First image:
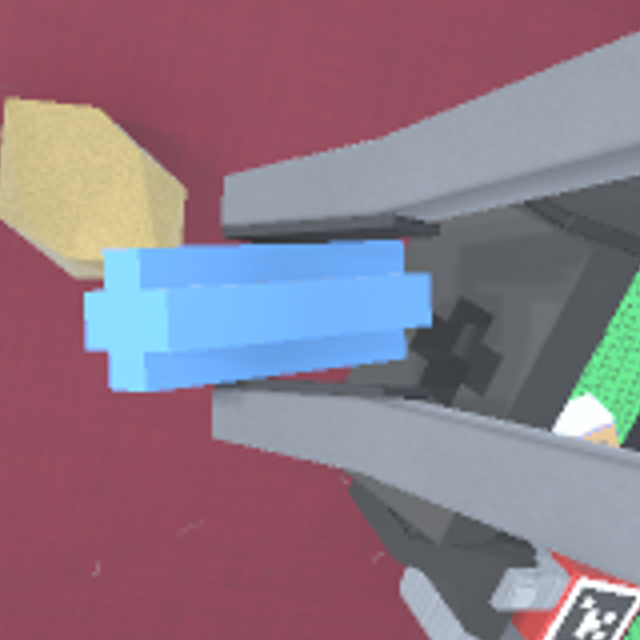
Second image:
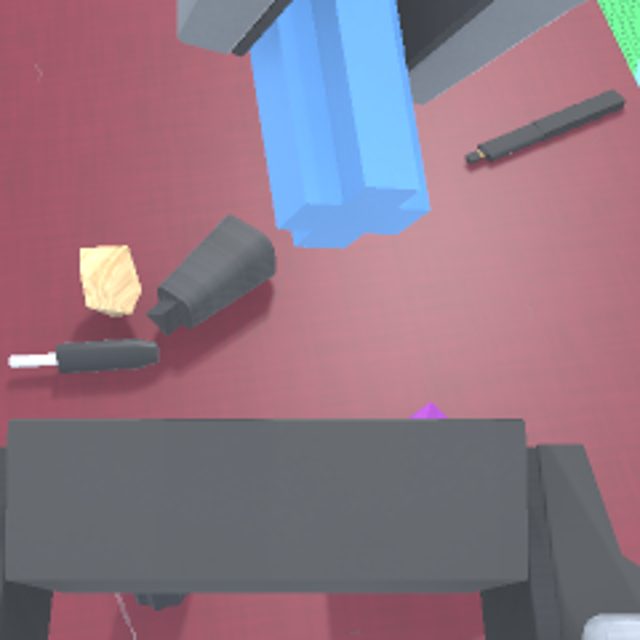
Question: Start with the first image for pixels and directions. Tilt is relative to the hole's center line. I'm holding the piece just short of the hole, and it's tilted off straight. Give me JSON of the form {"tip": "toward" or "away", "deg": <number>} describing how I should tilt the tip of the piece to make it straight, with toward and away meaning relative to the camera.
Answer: {"tip": "away", "deg": 3}

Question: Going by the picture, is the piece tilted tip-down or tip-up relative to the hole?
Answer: tip-up

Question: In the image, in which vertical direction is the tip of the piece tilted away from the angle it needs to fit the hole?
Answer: Up

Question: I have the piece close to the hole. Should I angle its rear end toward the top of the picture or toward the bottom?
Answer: Top

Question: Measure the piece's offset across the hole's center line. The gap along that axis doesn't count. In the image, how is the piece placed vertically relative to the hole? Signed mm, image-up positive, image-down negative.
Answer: +6.4 mm

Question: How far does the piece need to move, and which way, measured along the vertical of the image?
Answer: 6.4 mm toward the bottom

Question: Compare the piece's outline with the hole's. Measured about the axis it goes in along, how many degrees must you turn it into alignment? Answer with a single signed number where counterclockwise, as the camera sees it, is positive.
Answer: -26 degrees

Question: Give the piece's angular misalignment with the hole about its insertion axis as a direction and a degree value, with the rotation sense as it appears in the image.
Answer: anticlockwise 26 deg

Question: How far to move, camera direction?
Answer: 4.3 mm away from the camera.
